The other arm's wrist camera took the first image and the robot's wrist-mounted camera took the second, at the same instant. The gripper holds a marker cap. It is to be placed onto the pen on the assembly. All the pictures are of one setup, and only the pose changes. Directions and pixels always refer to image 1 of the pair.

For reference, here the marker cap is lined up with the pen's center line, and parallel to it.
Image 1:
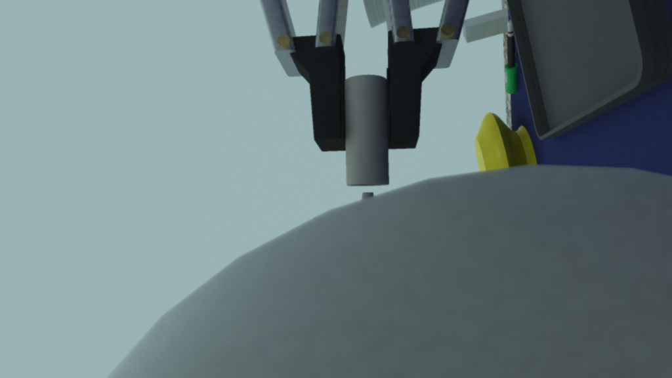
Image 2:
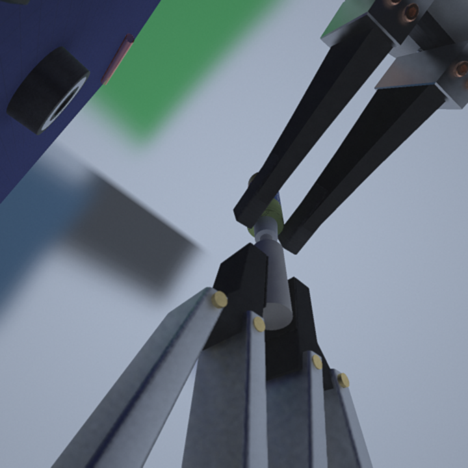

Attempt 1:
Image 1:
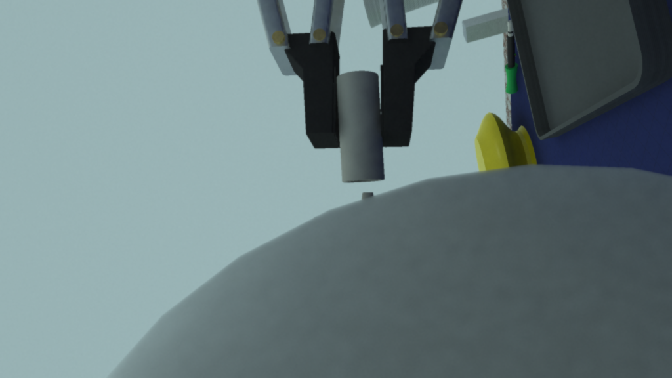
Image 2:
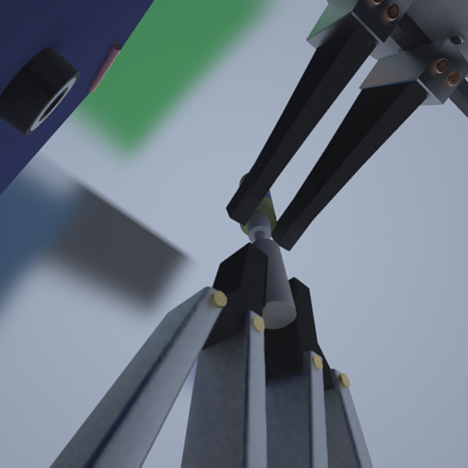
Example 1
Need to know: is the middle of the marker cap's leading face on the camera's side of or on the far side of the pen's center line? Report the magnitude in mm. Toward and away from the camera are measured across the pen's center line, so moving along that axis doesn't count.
0.1 mm to the far side
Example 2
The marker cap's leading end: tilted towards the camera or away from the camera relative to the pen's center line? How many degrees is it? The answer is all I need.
0°
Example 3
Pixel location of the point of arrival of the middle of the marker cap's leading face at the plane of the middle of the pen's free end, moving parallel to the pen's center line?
(363, 192)
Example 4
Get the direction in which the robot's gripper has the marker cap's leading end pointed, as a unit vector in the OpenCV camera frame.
[0.06, 1.00, -0.03]

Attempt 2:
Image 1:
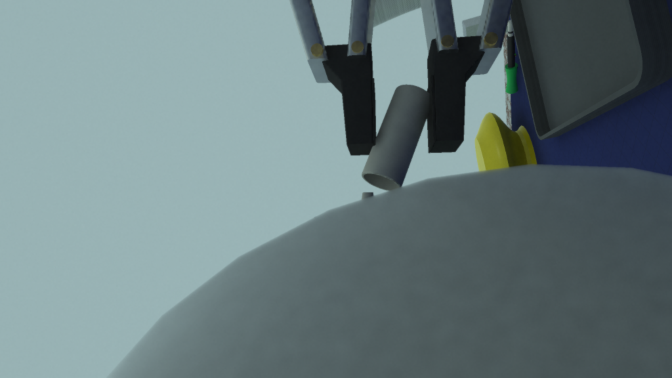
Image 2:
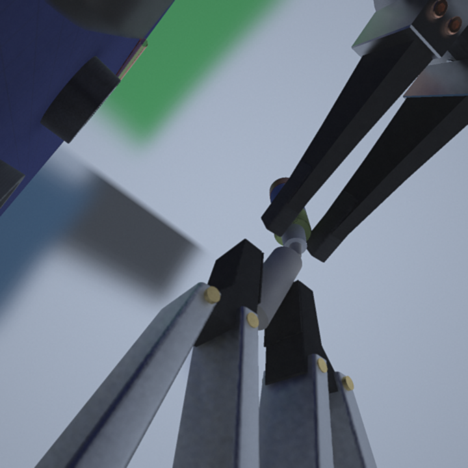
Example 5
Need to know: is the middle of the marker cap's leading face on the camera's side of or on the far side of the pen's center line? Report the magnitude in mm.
3.0 mm to the far side
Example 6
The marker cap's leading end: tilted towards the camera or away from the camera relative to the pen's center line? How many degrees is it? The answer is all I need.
17° towards
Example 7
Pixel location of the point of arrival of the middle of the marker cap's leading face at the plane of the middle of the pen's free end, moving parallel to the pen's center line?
(381, 192)
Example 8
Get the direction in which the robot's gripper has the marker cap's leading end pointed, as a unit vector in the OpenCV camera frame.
[-0.37, 0.89, -0.27]

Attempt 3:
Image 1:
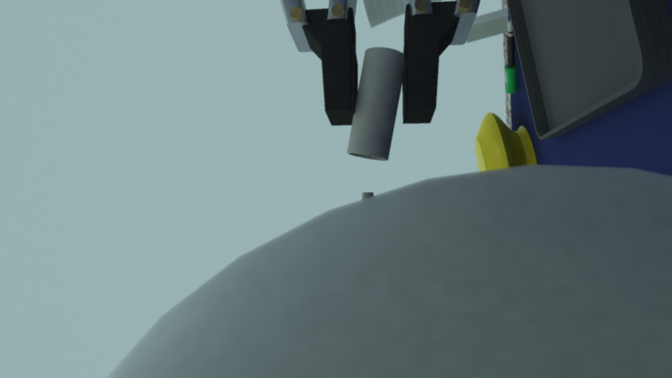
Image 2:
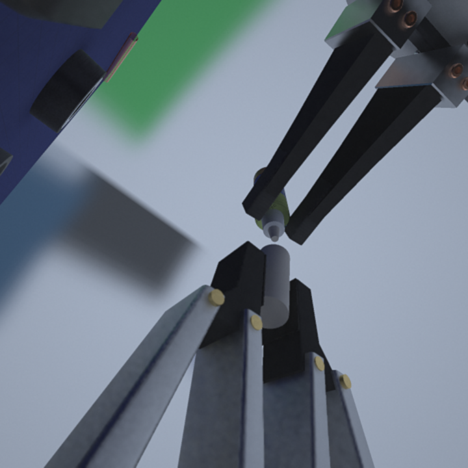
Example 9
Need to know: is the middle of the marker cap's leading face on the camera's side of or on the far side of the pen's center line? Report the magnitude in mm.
2.0 mm to the far side
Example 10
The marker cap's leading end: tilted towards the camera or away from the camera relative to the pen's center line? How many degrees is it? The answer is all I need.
1° away
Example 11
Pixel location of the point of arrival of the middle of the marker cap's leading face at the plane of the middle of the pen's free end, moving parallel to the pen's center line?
(368, 192)
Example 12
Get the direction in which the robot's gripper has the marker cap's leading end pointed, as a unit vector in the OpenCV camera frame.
[-0.18, 0.98, 0.00]
